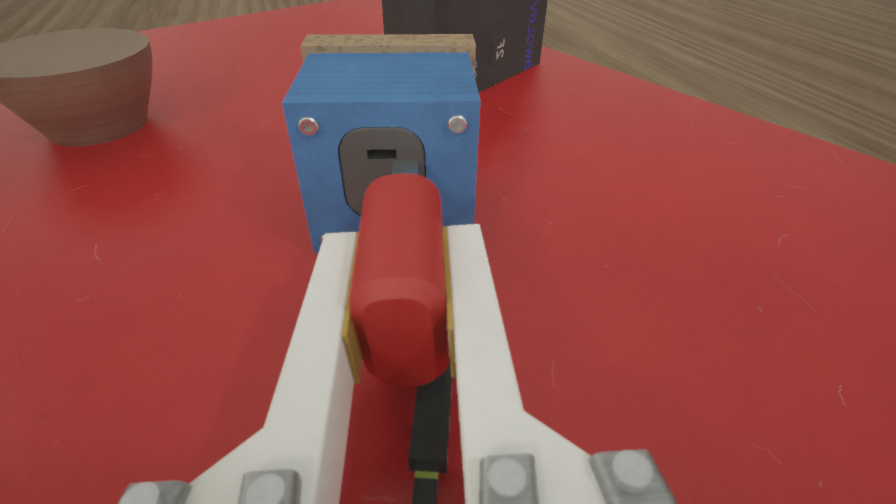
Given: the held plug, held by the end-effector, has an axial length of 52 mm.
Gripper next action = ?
Swing the held plug's back end 3 degrees closer to the camera, pivoting on its leading end. Twist it 3 degrees clockwise, as seen from its back end. Move the held plug 0.0065 m left. Then guide it straight in.
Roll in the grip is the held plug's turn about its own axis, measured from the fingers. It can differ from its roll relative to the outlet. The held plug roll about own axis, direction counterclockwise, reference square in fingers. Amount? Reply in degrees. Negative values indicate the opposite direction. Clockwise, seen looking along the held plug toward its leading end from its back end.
0
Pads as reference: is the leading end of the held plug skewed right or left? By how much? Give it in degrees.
Right, 1 degree
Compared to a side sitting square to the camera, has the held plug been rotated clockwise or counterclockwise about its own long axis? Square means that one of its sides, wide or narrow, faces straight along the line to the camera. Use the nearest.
Counterclockwise
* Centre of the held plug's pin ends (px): (408, 182)
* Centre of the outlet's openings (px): (383, 175)
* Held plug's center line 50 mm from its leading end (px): (402, 337)
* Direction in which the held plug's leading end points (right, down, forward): [-0.04, -0.68, 0.73]
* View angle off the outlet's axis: 31 degrees
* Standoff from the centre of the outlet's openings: 0.0029 m
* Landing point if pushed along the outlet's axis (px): (408, 176)
